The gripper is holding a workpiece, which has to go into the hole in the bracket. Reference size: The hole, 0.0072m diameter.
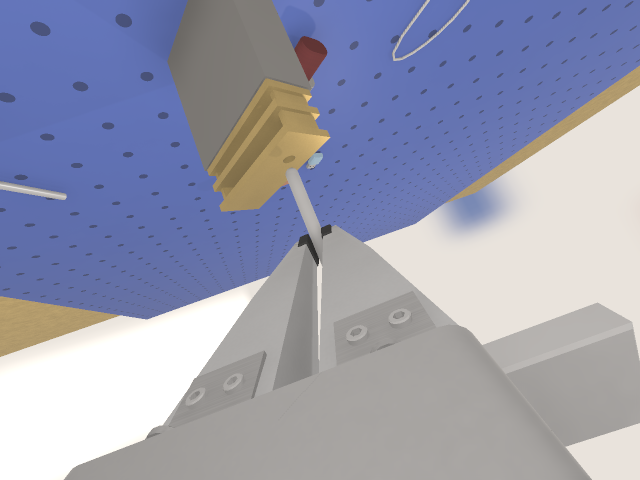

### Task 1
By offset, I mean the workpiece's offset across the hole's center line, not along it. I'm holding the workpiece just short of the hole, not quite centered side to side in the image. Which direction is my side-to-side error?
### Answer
Leftward.
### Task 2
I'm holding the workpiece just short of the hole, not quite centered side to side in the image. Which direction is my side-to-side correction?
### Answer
Rightward.
